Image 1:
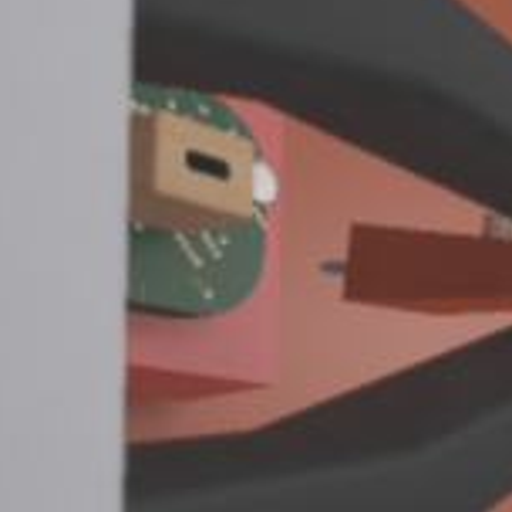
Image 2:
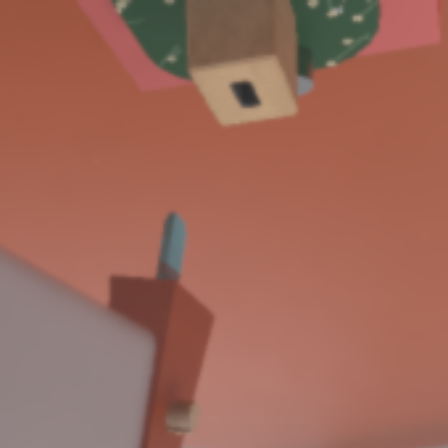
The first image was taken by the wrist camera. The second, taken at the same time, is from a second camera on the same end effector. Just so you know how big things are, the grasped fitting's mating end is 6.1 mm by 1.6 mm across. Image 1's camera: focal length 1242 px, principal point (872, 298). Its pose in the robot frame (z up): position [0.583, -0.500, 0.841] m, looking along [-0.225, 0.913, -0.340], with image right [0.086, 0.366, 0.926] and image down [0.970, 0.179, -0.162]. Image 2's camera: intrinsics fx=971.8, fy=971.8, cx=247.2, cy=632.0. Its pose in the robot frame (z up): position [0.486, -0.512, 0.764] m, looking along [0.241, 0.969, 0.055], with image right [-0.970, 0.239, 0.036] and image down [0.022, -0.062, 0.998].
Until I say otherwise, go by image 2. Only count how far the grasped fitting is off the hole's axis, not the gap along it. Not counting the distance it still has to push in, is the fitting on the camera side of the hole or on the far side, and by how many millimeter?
On the far side, 16 mm.

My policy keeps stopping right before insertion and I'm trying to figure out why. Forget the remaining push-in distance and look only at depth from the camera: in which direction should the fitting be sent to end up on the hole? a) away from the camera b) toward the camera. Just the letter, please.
b

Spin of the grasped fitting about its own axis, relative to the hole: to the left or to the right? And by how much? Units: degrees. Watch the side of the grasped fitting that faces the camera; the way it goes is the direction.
3° left

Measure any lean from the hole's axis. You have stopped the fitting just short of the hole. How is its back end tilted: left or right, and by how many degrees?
Left, 11°

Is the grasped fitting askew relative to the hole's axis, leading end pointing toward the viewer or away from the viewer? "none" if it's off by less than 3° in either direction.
none

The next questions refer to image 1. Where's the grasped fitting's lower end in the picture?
(332, 269)

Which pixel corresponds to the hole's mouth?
(208, 165)

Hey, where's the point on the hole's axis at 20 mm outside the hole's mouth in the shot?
(317, 136)

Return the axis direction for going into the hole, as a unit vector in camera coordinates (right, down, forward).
[-0.93, 0.16, 0.34]

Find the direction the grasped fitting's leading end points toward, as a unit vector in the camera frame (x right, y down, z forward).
[-0.91, -0.03, 0.40]

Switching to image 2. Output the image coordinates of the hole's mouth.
(245, 94)

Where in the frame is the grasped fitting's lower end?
(177, 217)

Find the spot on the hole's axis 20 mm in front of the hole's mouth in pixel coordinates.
(251, 242)

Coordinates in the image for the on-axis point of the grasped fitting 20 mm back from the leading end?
(157, 347)

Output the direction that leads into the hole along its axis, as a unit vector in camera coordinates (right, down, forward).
[-0.04, -1.00, -0.05]

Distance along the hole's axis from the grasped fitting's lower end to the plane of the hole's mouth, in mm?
11 mm

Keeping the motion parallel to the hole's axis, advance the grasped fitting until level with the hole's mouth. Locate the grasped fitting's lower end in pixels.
(174, 147)

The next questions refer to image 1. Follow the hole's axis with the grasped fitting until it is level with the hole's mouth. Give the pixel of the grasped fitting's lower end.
(277, 281)
